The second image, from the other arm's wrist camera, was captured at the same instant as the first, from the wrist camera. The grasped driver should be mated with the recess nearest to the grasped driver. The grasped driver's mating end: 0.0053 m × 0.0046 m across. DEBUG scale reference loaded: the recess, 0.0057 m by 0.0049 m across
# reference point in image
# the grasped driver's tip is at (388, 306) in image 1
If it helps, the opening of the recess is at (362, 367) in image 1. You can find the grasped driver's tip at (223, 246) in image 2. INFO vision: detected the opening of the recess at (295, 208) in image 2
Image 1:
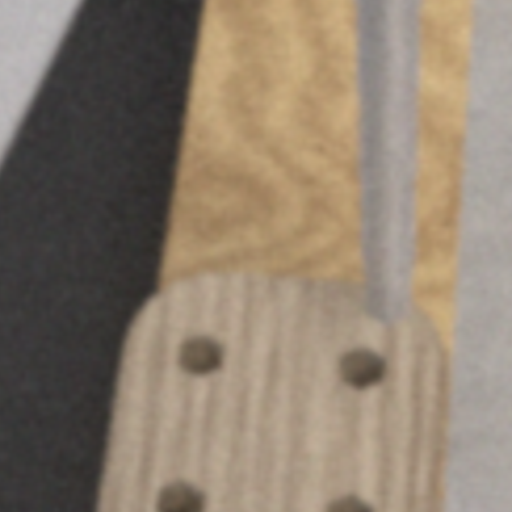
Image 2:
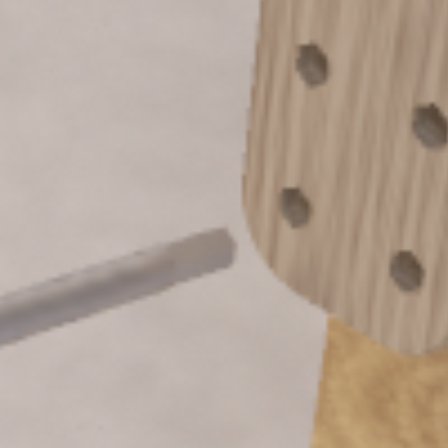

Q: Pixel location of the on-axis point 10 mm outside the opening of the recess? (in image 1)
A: (361, 323)

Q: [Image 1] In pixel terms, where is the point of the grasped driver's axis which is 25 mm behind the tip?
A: (388, 201)

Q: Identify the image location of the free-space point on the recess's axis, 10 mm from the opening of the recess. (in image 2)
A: (232, 236)

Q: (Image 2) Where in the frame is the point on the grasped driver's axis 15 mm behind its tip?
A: (128, 278)

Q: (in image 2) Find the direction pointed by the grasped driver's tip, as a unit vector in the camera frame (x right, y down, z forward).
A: [0.78, -0.33, 0.53]

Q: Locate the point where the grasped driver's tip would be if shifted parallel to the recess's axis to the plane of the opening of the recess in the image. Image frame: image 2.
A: (277, 222)

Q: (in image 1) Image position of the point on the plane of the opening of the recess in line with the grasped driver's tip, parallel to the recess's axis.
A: (387, 344)

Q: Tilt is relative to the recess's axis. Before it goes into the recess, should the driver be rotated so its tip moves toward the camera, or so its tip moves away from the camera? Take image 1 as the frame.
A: It should be rotated so its tip moves toward the camera.

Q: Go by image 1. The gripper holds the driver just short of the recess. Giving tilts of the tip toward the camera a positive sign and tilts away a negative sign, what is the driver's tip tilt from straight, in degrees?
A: -6°

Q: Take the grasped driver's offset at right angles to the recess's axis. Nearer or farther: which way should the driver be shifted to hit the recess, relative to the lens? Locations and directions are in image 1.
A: Nearer
